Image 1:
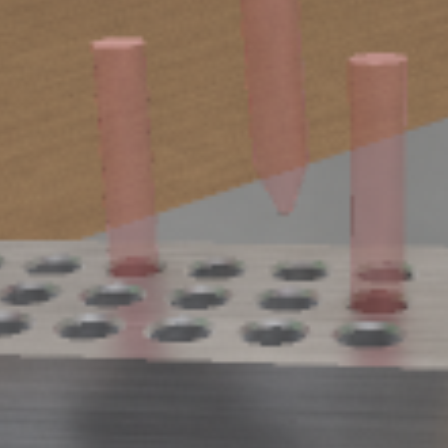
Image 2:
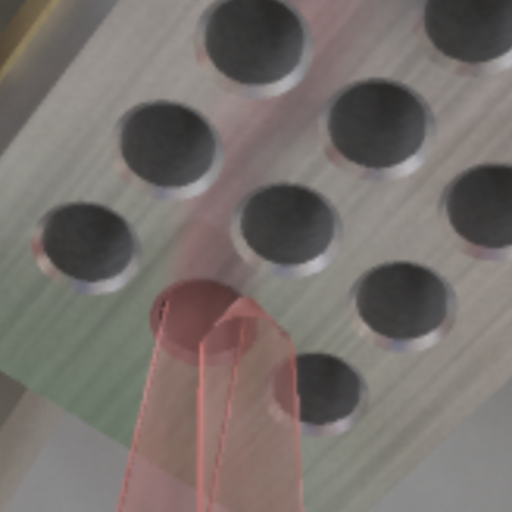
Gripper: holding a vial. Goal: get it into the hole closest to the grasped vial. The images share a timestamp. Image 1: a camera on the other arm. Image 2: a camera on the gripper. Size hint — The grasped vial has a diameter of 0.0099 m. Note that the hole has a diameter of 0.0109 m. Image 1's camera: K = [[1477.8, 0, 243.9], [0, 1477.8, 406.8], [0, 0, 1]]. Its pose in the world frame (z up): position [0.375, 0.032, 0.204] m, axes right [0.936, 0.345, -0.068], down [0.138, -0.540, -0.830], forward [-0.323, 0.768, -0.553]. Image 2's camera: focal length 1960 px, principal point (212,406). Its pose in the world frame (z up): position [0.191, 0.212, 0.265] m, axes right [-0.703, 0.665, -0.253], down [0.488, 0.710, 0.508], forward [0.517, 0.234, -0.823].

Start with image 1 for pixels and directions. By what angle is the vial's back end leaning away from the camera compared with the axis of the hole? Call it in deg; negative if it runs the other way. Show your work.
If it were straight, the vial would be seen about 74° from end-on
It's seen about 80° from end-on
Its back end leans 80 - 74 = 6° away from the camera, so its tip points toward the camera
=> +6
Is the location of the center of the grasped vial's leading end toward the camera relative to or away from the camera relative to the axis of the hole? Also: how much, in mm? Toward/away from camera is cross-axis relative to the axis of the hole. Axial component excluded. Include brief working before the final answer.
Image 1: tip at (285,212), hole at (287,299)
Image 2: tip at (245,305), hole at (286,230)
Let g be the gap along the axis, d the offset away from image 1's camera, and s the offset to the right in image 1
s ≈ 0.0 mm
In image 1 it looks 15.6 mm out along the axis: 0.94 g + 0.34 d = 15.6
In image 2 it looks -3.1 mm across the axis (right is positive): 0.94 d - 0.33 s = -3.1
Solving: g = 17.8 mm, d = -3.3 mm
=> Toward, 3.3 mm
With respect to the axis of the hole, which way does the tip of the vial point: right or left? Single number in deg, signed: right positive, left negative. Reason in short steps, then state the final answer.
Tip at (285,212)
30 mm back along its center line: (272,40)
If it were straight, that would be at (280,41)
The difference has a component of 8.0 px left
At about 5.84 px/mm, that's 8.0 / 5.84 = 1.4 mm
Its back end leans asin(1.4 / 30) = 3° that way, so its tip points right
=> +3
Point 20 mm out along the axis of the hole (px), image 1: (284,194)
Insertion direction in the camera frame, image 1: [0.04, 0.91, 0.40]
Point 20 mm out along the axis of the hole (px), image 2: (270,330)
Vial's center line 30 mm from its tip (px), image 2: (250,485)
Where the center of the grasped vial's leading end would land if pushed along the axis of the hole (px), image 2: (261,218)
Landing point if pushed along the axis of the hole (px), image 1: (287,305)
